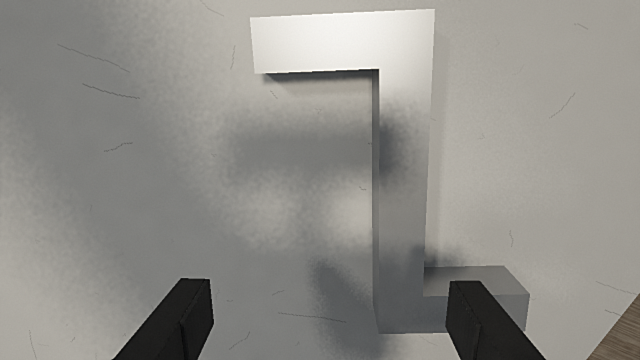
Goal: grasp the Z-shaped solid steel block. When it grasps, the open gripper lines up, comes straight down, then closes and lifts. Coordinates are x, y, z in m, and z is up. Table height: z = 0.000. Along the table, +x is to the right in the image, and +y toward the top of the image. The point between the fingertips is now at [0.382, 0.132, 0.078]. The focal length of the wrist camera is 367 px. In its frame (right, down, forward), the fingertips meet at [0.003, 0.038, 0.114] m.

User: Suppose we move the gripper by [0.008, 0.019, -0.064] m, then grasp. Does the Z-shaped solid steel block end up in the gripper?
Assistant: Yes.

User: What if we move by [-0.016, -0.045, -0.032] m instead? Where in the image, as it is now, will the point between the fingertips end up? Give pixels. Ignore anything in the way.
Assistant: [291, 349]

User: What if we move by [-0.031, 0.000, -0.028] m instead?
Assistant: [247, 257]

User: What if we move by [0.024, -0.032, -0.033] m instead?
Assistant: [384, 322]

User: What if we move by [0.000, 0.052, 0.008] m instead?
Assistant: [330, 140]

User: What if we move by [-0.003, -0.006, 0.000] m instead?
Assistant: [320, 319]

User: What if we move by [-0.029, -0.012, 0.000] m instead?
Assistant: [239, 334]
